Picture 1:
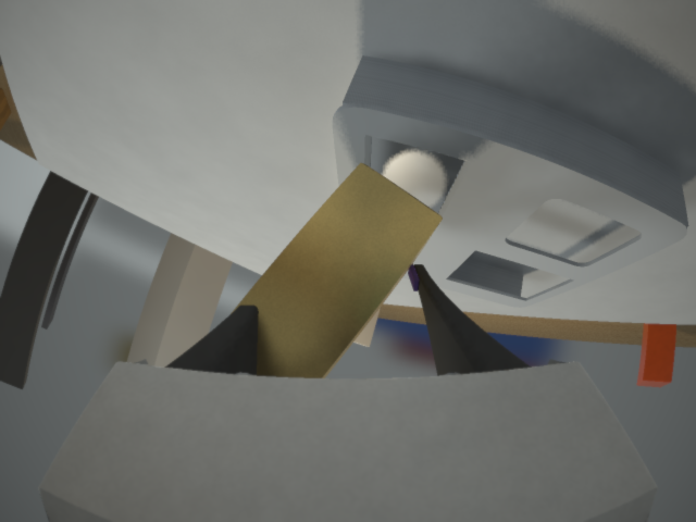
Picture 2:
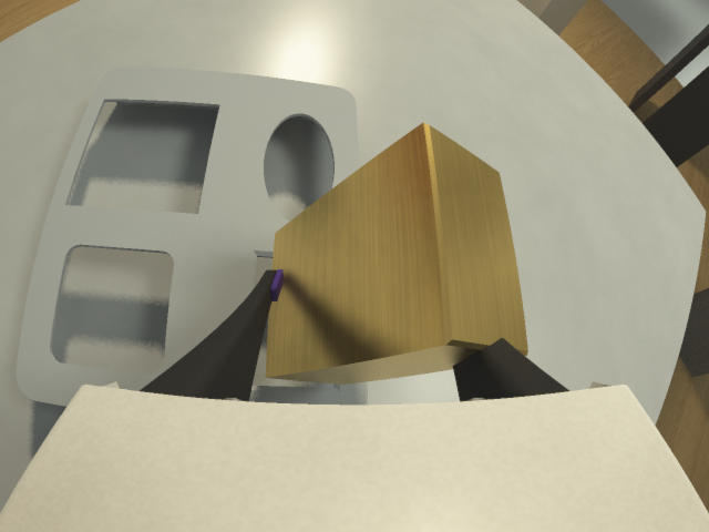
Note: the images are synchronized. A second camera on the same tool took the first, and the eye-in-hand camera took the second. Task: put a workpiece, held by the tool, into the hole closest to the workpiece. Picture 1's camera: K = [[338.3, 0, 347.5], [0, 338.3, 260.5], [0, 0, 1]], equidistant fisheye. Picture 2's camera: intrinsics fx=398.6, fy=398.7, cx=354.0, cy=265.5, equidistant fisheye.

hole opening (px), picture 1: (407, 188)
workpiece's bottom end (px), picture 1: (392, 219)
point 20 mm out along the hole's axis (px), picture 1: (397, 230)
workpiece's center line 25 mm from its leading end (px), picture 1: (355, 266)
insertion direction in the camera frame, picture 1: [0.28, -0.92, 0.27]
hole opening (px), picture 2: (294, 319)
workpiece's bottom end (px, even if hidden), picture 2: (307, 310)
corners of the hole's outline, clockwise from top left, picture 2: (257, 254), (333, 260), (335, 386), (251, 385)
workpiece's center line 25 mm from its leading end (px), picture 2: (346, 294)
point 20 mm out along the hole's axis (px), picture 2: (301, 307)
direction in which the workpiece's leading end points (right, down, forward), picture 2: [-0.61, 0.30, 0.73]
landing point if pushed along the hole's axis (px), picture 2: (301, 319)
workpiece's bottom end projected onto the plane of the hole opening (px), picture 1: (401, 186)
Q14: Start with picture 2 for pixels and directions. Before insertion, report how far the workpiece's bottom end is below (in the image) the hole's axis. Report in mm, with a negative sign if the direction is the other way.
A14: -0.3
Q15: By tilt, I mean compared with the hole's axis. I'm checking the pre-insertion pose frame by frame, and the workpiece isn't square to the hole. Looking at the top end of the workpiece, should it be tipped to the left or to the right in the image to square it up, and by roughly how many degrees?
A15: To the left, about 22°
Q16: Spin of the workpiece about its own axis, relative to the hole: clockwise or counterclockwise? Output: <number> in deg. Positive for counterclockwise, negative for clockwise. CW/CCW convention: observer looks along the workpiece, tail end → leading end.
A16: -2
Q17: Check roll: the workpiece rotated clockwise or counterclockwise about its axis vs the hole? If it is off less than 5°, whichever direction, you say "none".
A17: none
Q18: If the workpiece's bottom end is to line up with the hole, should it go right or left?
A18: left
